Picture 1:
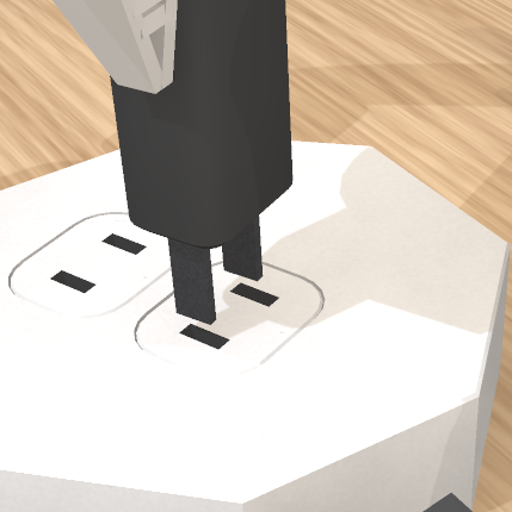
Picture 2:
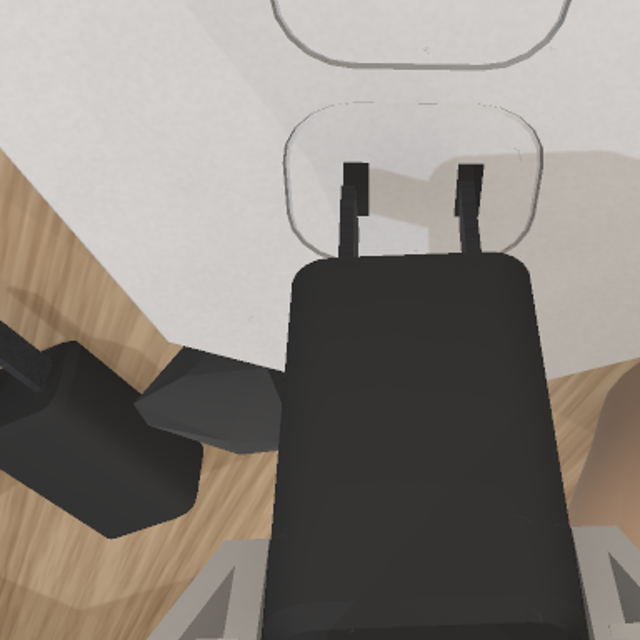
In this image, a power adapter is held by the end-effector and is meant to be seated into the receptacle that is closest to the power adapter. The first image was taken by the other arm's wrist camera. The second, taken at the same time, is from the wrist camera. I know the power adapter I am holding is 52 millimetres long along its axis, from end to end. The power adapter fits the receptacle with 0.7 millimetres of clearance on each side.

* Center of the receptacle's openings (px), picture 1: x=229, y=315
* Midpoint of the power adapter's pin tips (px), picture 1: x=220, y=296
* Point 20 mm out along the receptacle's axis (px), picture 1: x=220, y=203
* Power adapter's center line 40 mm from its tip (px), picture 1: x=198, y=51
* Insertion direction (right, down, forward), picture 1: [0.08, 0.74, 0.67]
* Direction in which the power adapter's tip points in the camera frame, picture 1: [0.08, 0.74, 0.67]
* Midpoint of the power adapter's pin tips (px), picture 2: x=408, y=203
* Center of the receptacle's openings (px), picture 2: x=412, y=190
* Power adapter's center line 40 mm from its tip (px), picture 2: x=420, y=521
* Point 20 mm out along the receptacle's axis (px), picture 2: x=418, y=319
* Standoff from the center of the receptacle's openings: 0.0035 m
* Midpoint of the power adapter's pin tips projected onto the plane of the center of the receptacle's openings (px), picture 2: x=407, y=183
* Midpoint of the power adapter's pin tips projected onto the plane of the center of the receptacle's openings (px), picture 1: x=221, y=315

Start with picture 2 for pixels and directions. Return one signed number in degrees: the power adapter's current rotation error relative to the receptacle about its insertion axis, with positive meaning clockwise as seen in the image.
-3

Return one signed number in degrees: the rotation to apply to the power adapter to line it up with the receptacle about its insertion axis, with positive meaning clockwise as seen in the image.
3

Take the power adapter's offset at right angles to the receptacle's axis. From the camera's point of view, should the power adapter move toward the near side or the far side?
Toward the far side.

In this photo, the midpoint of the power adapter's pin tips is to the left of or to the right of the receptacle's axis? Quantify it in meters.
Left, 0.0006 m

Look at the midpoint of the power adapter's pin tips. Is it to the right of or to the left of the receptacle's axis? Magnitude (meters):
Left, 0.0006 m
